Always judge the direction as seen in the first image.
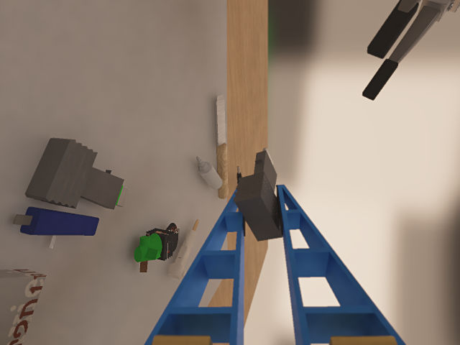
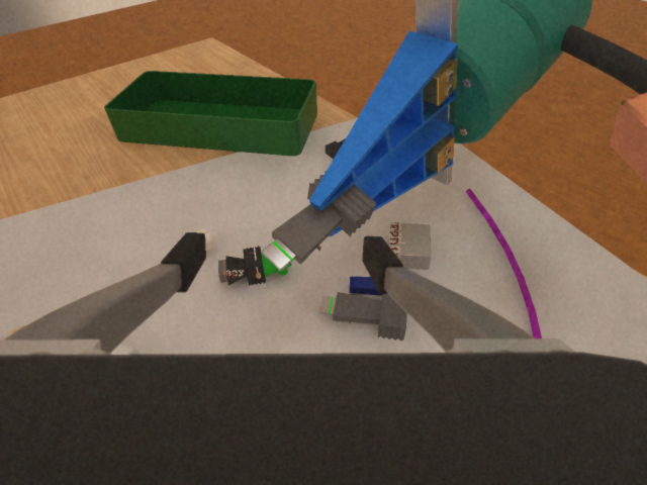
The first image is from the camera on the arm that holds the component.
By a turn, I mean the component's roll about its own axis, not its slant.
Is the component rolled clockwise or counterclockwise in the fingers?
Counterclockwise
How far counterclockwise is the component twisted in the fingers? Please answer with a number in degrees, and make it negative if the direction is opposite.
19
